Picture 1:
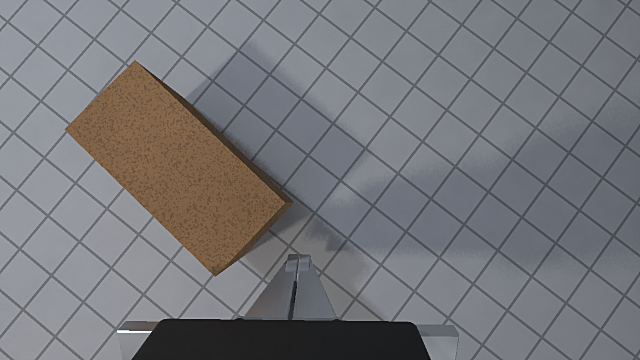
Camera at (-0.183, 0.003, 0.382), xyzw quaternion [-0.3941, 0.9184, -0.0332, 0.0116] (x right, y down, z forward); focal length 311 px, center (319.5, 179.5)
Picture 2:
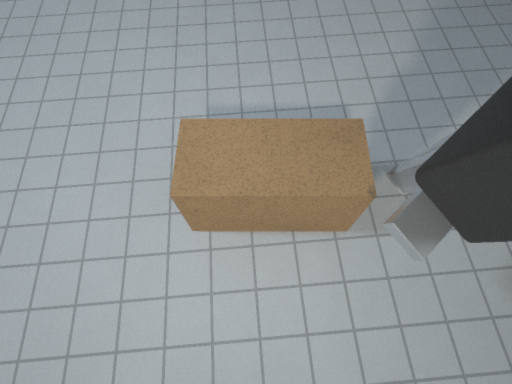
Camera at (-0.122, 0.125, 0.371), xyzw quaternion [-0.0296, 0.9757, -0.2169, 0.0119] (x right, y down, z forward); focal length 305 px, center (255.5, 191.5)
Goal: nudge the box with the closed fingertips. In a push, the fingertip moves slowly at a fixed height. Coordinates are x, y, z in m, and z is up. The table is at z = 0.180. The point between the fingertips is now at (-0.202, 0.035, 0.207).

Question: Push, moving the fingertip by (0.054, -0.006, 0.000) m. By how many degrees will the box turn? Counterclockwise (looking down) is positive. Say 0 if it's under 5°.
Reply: 8
